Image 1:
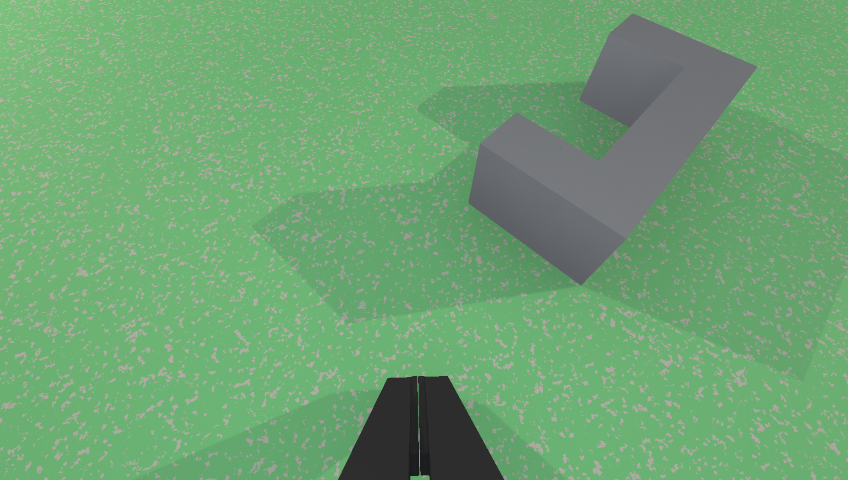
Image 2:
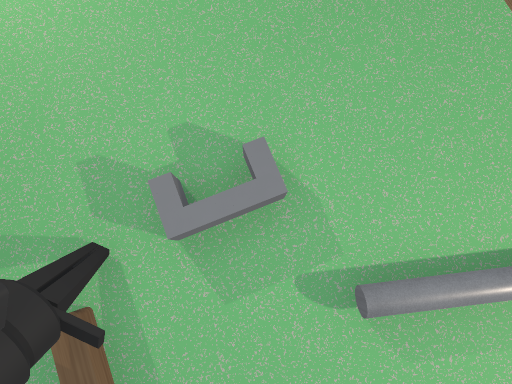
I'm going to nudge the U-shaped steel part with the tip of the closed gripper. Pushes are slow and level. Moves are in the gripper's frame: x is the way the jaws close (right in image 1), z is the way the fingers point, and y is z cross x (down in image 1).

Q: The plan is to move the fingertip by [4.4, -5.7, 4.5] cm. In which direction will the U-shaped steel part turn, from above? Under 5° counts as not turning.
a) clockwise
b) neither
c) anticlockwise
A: a

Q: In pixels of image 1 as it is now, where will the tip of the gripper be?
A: [522, 188]

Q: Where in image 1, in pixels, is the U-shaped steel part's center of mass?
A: [623, 144]
